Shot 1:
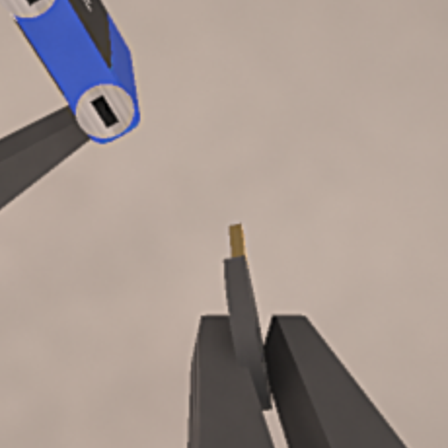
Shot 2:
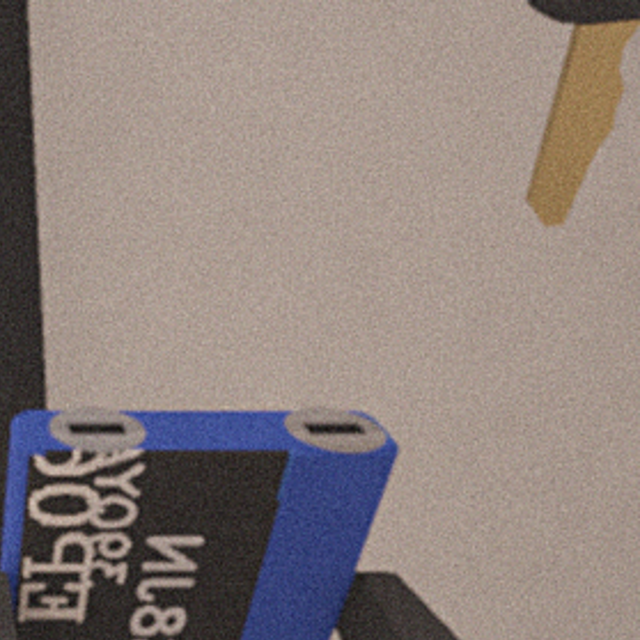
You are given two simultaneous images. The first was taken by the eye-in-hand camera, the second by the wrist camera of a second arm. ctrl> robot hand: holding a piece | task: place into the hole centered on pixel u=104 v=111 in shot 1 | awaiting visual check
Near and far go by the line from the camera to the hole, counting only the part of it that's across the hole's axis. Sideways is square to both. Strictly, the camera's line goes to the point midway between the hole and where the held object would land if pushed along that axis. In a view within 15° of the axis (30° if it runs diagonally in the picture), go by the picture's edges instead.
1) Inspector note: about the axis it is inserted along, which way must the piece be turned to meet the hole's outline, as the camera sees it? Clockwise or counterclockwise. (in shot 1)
counterclockwise
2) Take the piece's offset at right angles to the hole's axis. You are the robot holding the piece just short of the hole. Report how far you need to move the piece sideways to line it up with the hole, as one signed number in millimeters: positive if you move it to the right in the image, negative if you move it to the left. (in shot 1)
-23.0 mm
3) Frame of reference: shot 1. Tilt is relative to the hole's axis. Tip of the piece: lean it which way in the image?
Left
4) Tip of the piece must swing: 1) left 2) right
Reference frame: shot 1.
1
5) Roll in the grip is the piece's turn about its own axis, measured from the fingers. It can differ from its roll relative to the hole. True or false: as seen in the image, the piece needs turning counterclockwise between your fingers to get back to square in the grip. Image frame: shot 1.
False
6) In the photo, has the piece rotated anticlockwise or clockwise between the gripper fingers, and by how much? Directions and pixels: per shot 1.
It has rotated 18° anticlockwise between the fingers.
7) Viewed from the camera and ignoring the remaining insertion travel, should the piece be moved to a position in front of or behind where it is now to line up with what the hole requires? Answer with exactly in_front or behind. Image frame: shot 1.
in_front
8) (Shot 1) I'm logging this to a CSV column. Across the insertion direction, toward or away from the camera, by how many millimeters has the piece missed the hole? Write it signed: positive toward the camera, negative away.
-23.1
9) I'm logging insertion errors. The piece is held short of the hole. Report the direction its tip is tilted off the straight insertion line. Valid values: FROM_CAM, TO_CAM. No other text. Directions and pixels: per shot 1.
FROM_CAM
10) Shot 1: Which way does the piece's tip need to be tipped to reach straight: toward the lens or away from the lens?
Toward the lens, by 7°.
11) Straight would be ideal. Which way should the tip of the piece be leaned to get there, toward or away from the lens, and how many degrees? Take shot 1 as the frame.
Toward the lens, 7°
